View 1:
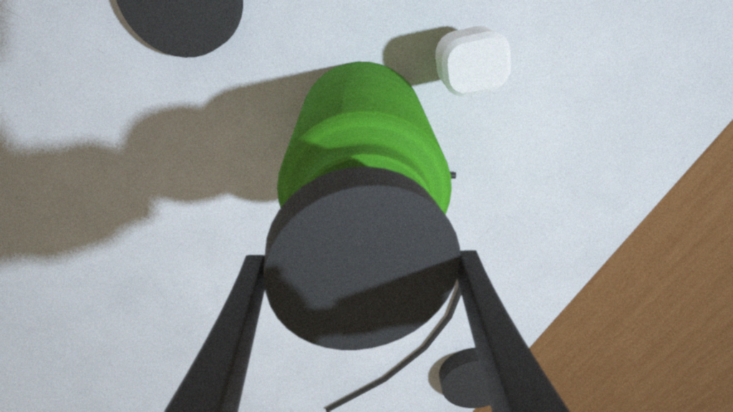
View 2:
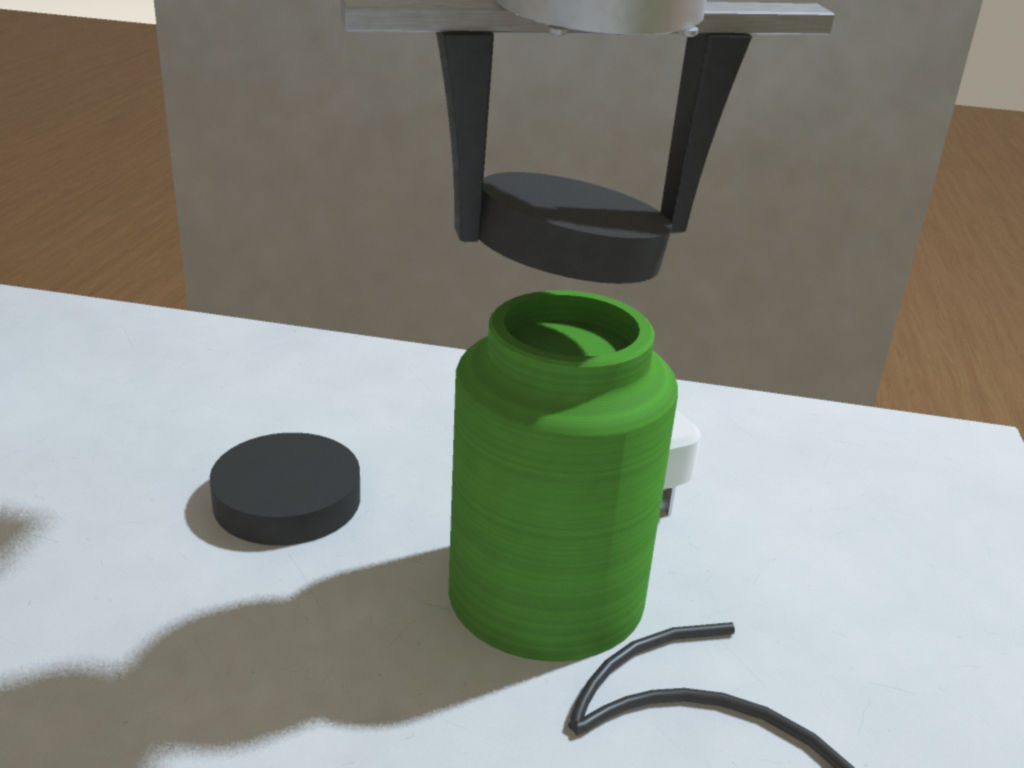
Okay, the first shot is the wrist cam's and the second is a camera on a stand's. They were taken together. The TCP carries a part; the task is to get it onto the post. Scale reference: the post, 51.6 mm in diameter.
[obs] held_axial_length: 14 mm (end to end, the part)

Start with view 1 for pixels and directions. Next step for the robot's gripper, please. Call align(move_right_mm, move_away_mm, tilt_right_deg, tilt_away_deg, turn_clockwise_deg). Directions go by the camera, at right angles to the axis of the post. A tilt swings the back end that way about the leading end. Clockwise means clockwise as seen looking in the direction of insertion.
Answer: align(2.8, 3.5, -10, 2, 0)

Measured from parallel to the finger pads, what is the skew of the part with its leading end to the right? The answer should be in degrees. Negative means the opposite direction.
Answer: -10
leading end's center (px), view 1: (358, 250)
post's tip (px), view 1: (365, 219)
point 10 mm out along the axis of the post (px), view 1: (366, 234)
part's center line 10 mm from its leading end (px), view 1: (363, 268)
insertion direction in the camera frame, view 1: [-0.02, -0.49, 0.87]
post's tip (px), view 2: (571, 323)
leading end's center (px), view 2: (566, 246)
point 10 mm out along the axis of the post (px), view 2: (574, 294)
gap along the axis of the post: 24.5 mm
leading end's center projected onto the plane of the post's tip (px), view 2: (559, 319)
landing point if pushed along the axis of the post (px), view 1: (357, 211)

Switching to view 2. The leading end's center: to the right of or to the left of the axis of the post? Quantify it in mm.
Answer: 3.8 mm left

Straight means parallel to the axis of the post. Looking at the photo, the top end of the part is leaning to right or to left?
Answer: right

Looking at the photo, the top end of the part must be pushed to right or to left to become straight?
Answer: left

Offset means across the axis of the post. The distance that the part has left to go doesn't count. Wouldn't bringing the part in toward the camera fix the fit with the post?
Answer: Yes

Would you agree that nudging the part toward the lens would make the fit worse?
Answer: No

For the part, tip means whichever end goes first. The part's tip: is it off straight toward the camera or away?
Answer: Toward, by 5°.

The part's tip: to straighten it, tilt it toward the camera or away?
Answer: Away, by 5°.
